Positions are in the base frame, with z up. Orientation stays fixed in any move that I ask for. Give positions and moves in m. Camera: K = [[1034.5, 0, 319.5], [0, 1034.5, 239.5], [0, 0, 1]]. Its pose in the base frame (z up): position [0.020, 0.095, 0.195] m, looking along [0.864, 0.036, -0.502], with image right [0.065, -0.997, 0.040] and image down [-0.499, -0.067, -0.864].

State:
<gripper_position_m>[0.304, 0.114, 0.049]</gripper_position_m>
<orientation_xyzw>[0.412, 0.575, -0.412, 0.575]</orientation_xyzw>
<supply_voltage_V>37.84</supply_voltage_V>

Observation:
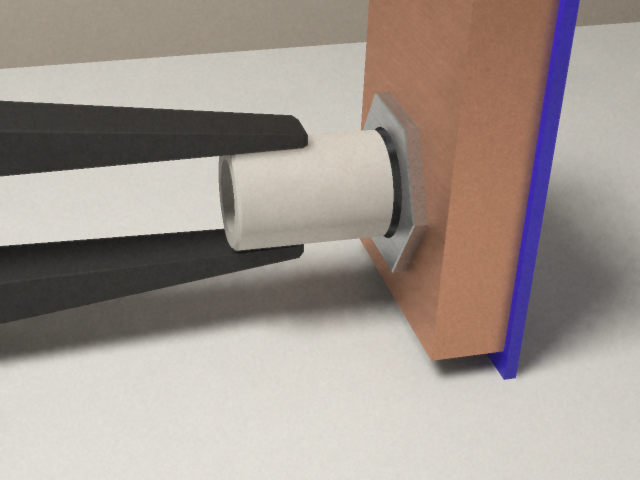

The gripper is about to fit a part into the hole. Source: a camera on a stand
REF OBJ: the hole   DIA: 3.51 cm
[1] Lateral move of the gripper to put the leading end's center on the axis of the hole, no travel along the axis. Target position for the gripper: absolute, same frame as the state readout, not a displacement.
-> [0.304, 0.114, 0.049]
